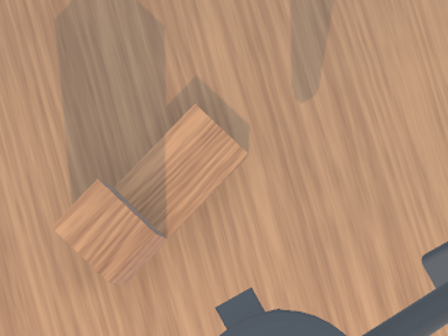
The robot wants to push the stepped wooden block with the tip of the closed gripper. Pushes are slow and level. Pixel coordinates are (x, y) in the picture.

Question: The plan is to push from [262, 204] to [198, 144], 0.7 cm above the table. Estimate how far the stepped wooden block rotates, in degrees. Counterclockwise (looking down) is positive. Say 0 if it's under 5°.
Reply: 23
